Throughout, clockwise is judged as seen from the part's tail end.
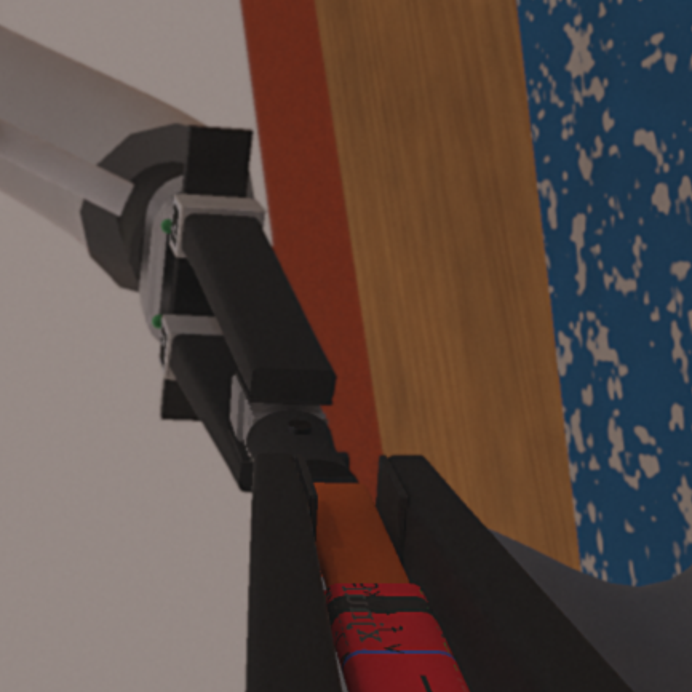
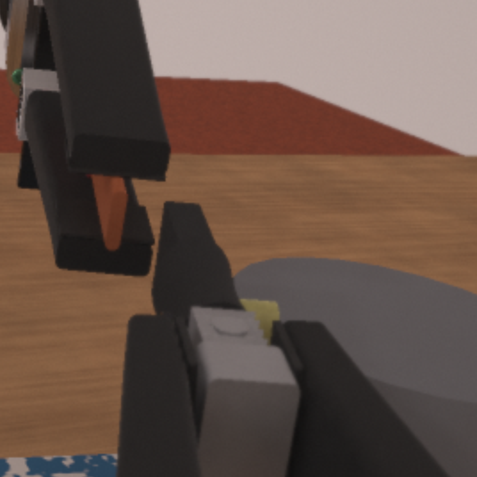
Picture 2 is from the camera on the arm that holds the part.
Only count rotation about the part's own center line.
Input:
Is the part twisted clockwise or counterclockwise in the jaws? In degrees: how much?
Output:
3 degrees clockwise
